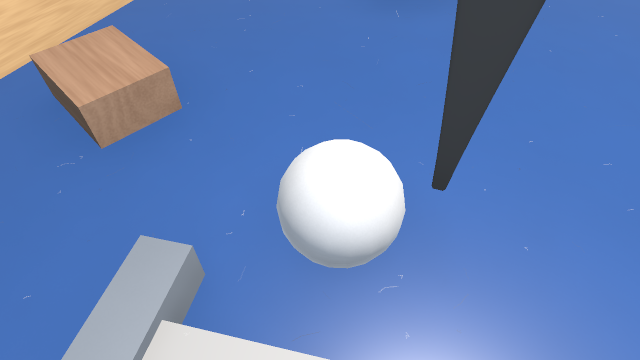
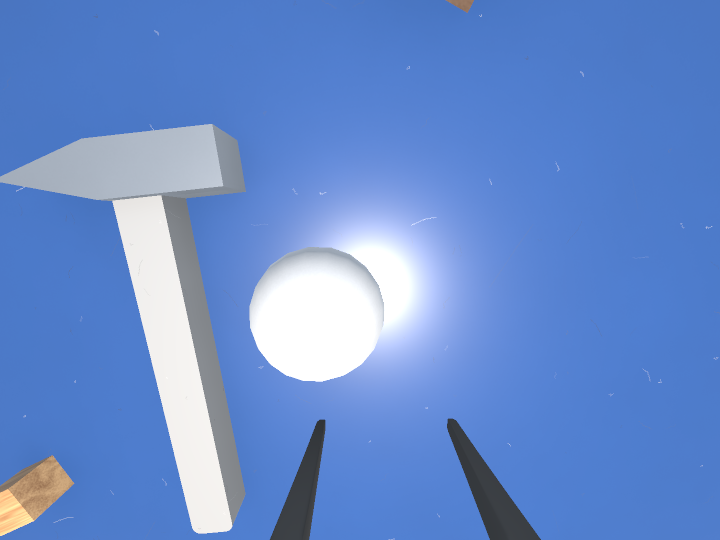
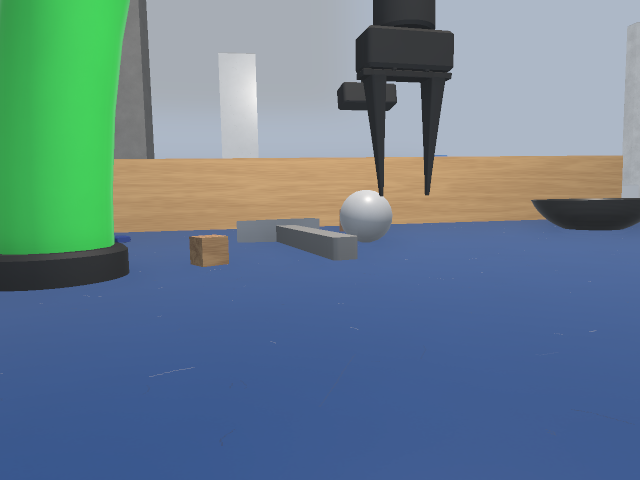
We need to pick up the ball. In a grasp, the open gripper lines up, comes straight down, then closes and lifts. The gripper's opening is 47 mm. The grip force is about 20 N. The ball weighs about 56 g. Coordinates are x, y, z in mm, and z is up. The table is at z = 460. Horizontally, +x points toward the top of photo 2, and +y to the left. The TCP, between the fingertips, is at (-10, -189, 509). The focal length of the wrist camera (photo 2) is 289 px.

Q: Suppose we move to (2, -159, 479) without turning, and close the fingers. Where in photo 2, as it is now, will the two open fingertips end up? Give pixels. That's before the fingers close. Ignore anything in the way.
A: (268, 359) and (366, 358)

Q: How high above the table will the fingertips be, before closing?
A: 19 mm

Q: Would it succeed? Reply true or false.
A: false

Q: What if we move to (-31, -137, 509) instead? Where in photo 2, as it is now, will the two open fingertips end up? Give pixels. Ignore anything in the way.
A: (196, 471) and (314, 470)

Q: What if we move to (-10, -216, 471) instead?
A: (385, 372) and (476, 372)

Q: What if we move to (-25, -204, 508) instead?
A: (363, 458) and (481, 457)
